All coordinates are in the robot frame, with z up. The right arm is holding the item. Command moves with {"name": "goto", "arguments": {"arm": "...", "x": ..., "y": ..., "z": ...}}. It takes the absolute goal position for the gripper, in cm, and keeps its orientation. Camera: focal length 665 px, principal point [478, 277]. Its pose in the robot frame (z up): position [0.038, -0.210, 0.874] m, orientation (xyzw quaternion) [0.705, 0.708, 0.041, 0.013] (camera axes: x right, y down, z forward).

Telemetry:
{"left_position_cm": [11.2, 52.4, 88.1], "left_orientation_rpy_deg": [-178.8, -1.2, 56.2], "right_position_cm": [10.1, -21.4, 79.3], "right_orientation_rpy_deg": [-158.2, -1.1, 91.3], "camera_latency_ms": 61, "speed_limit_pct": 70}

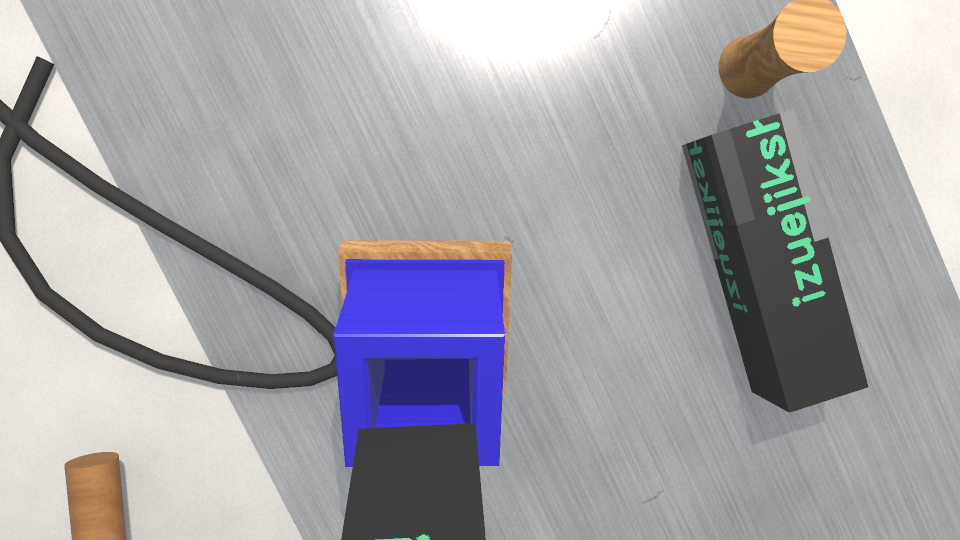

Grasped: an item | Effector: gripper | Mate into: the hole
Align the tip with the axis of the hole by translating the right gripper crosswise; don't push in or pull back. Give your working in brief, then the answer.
Now at [10.1, -21.4, 79.3]
Move by [-0.1, -0.1, 0.0]
x: 10.1 - 0.1 = 10.0
y: -21.4 - 0.1 = -21.5
z: 79.3 + 0.0 = 79.3
Answer: {"name": "goto", "arguments": {"arm": "right", "x": 10.0, "y": -21.5, "z": 79.3}}
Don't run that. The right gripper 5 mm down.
{"name": "goto", "arguments": {"arm": "right", "x": 10.1, "y": -21.4, "z": 78.8}}
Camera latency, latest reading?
61 ms
